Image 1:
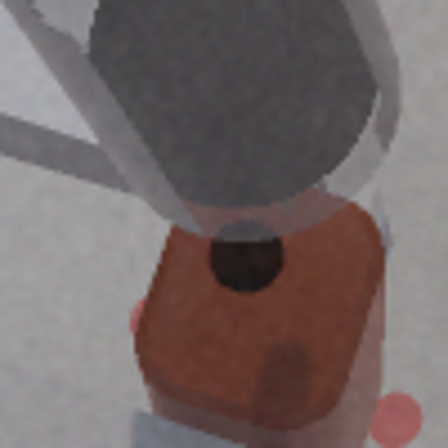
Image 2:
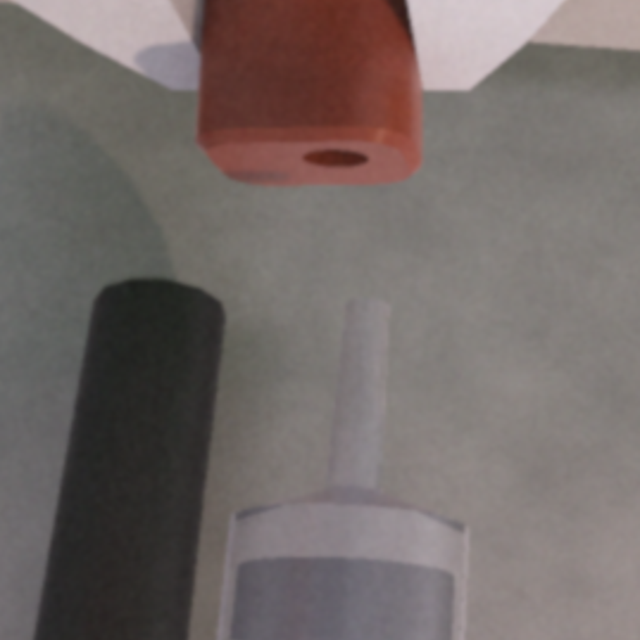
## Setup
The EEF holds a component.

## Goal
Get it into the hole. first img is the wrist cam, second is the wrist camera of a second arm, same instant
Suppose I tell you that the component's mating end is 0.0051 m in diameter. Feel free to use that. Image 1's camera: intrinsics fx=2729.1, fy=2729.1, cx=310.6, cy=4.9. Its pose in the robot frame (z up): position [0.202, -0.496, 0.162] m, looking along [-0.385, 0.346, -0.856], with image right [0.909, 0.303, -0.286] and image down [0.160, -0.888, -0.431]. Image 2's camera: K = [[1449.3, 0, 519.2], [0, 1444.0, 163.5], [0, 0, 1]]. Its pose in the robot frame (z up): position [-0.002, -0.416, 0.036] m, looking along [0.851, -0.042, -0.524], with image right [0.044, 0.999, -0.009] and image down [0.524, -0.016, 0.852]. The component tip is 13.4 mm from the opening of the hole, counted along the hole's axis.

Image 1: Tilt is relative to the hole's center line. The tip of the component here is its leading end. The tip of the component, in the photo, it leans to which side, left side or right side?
right

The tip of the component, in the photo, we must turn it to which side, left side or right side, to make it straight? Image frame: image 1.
left

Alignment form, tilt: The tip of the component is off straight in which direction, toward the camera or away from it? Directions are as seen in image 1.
The tip is off straight by 2° toward the camera.

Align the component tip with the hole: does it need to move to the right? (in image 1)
no

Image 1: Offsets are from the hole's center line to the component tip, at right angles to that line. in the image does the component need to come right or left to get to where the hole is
left

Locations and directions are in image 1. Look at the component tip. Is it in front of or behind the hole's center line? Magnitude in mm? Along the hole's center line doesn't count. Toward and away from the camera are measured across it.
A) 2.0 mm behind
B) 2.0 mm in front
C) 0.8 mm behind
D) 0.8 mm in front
C
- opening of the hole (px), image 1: [246, 256]
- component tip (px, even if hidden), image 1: [300, 189]
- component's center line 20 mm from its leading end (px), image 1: [254, 101]
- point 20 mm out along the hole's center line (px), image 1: [235, 180]
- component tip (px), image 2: [367, 304]
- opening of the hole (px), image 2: [335, 158]
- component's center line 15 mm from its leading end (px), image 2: [355, 461]
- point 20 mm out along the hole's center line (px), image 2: [329, 368]
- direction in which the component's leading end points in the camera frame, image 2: [0.03, -0.92, 0.39]
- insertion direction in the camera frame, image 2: [0.00, -0.96, 0.27]
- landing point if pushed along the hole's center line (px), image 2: [370, 169]
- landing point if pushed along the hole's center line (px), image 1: [304, 239]
